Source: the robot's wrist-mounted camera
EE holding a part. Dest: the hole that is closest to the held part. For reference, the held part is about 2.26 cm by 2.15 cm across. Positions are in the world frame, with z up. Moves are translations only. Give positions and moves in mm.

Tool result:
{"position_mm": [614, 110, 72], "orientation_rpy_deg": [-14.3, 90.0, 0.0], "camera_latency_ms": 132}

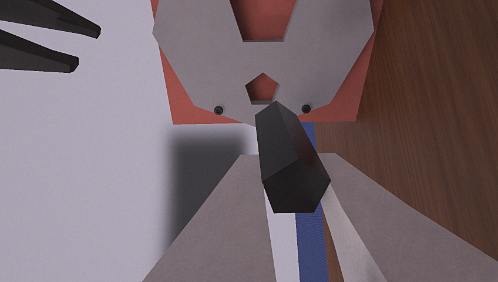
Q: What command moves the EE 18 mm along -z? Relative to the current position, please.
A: [0, 0, -18]
